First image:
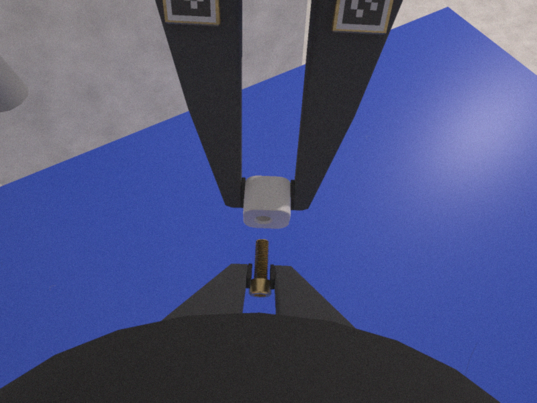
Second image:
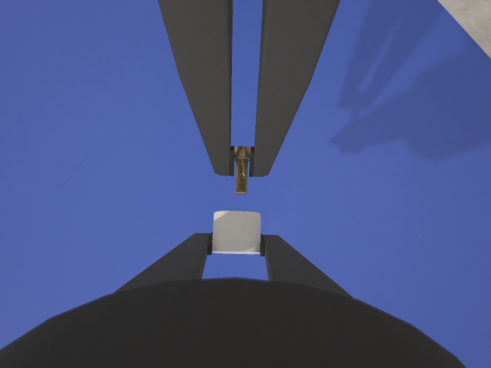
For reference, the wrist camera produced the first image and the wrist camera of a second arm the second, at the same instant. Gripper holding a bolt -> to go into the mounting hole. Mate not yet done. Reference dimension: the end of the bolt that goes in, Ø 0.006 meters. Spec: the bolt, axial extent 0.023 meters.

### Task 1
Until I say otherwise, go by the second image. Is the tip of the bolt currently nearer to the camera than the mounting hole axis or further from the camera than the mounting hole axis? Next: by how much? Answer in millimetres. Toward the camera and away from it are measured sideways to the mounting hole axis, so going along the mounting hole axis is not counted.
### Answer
0.0 mm
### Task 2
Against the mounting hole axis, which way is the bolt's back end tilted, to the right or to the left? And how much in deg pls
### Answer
0.0°
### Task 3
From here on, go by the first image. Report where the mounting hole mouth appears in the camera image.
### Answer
(263, 220)
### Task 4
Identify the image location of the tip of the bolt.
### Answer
(262, 241)
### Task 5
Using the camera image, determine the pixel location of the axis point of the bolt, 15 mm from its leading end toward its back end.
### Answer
(260, 275)
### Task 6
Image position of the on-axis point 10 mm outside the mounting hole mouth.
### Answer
(262, 240)
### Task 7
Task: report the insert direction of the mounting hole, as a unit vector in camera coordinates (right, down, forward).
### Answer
[0.03, -0.88, 0.48]
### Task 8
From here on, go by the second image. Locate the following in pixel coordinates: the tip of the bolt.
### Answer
(241, 194)
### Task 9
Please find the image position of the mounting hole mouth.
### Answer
(240, 215)
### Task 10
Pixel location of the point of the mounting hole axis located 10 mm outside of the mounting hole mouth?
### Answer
(241, 194)
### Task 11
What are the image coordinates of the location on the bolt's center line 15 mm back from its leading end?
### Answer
(241, 164)
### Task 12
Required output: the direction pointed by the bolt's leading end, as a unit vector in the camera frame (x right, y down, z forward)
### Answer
[-0.02, 0.96, -0.28]
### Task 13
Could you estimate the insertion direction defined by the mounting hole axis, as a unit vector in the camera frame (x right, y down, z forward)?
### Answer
[-0.02, 0.96, -0.28]
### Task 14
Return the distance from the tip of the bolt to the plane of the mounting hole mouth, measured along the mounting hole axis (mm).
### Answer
10.2
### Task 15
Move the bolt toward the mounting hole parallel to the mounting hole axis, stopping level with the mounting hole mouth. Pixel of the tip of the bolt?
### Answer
(240, 215)
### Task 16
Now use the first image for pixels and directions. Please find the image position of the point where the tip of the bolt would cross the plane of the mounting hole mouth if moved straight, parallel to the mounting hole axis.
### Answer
(263, 220)
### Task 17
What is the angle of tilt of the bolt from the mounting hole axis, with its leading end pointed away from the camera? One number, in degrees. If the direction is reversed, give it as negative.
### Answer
0.0
